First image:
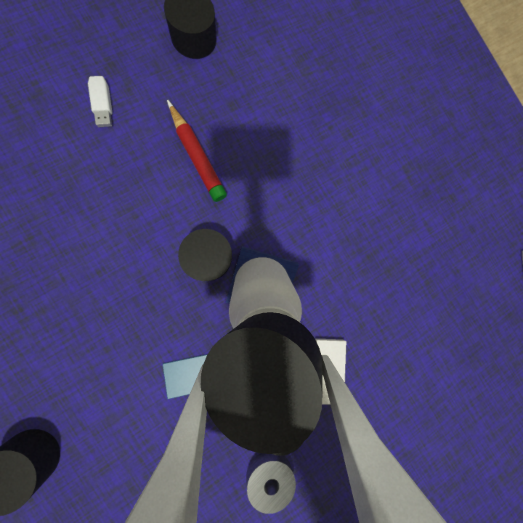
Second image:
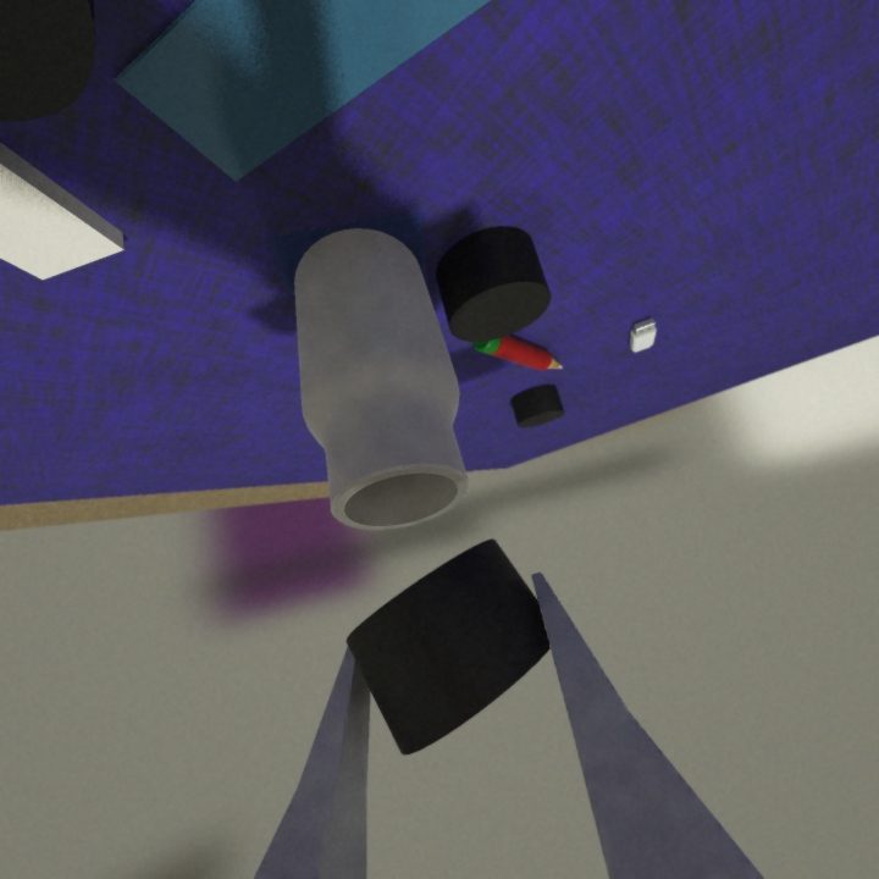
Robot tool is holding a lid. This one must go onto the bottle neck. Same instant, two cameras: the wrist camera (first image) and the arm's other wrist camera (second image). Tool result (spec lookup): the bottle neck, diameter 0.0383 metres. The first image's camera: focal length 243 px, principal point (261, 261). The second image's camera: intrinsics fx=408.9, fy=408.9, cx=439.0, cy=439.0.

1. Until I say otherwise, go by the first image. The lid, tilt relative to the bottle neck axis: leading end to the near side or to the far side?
far side

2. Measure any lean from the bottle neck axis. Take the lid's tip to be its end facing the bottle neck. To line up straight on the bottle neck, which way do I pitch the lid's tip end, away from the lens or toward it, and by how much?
Toward the lens, 15°

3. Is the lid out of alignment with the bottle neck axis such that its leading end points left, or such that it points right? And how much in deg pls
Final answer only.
right, 15°

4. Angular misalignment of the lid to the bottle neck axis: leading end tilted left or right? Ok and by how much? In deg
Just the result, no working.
right, 15°

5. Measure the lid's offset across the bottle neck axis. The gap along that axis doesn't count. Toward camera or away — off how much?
3.4 mm toward the camera.
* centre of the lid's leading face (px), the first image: (272, 360)
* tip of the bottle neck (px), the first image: (269, 339)
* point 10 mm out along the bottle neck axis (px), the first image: (270, 350)
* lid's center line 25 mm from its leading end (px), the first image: (257, 389)
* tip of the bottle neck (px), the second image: (402, 502)
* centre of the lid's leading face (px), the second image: (424, 588)
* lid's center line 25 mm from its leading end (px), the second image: (481, 685)
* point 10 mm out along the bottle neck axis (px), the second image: (409, 536)
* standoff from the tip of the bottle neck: 2.31 cm
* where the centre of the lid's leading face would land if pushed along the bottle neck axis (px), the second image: (407, 506)
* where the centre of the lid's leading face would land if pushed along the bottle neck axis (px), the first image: (269, 333)
